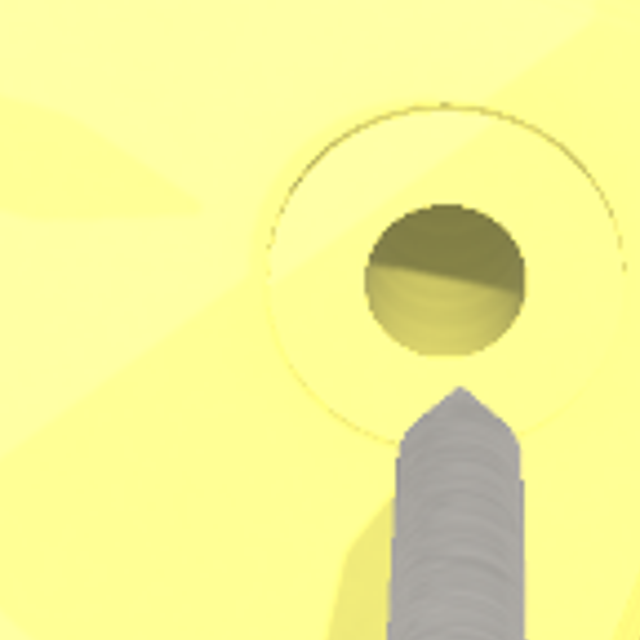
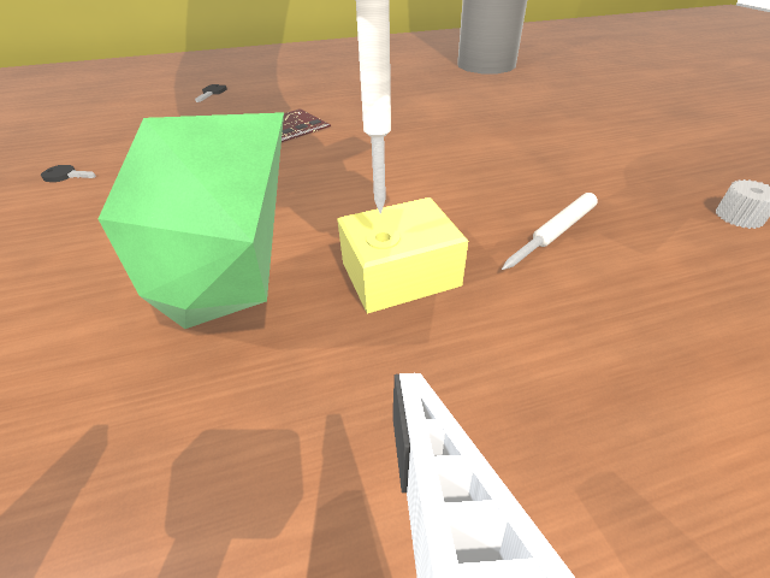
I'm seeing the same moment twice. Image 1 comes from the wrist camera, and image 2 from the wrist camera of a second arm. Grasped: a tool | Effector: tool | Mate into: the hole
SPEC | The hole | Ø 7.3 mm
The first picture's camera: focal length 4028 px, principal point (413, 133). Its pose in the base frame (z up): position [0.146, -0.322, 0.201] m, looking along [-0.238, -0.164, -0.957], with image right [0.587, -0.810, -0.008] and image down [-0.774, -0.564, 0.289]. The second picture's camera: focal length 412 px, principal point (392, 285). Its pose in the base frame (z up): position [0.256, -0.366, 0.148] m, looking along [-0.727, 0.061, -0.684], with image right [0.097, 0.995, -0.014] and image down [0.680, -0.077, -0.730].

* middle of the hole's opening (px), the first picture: (445, 281)
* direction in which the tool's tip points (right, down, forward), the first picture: [0.02, -0.29, 0.96]
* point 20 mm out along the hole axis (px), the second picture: (381, 199)
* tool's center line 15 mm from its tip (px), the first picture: (458, 536)
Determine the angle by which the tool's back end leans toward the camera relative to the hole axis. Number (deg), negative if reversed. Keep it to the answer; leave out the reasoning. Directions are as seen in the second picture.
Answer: -1
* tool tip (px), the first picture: (460, 395)
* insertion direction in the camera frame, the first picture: [0.01, -0.29, 0.96]
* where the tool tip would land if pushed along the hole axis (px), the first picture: (459, 291)
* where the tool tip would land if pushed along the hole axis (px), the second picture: (381, 237)
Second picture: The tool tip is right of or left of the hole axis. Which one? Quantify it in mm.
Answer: left, 0.8 mm
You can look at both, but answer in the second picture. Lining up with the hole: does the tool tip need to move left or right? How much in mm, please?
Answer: right, 0.8 mm
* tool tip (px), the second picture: (380, 213)
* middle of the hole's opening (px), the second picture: (382, 237)
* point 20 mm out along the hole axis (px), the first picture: (445, 445)
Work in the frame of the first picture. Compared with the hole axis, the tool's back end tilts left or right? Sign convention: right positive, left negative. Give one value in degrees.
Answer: 0
